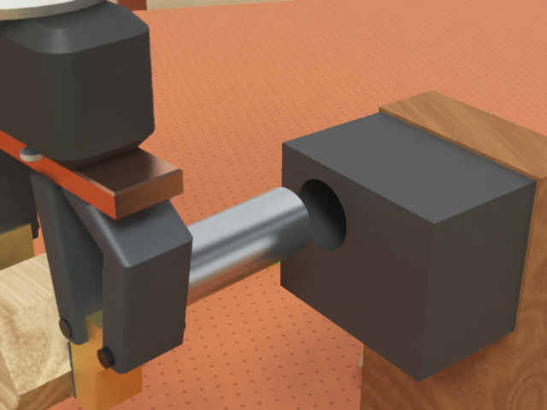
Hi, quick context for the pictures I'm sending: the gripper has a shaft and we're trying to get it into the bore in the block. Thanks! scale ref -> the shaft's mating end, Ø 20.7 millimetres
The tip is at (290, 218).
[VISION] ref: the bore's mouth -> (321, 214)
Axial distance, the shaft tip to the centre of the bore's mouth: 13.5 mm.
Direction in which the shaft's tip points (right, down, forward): [0.73, -0.32, 0.60]
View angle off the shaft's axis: 52 deg
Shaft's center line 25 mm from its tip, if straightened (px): (222, 243)
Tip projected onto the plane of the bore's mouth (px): (324, 205)
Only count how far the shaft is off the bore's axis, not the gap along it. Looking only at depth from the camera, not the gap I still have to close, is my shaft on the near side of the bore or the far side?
It's on the near side.
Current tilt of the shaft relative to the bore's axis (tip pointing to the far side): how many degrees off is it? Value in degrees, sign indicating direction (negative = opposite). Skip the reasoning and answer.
+4
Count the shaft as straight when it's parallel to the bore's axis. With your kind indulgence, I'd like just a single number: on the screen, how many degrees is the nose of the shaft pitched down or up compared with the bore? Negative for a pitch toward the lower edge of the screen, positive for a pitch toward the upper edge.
+3°
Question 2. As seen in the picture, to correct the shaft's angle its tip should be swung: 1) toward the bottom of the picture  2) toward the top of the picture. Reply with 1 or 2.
1
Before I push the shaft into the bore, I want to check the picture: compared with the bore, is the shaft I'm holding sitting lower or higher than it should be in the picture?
higher
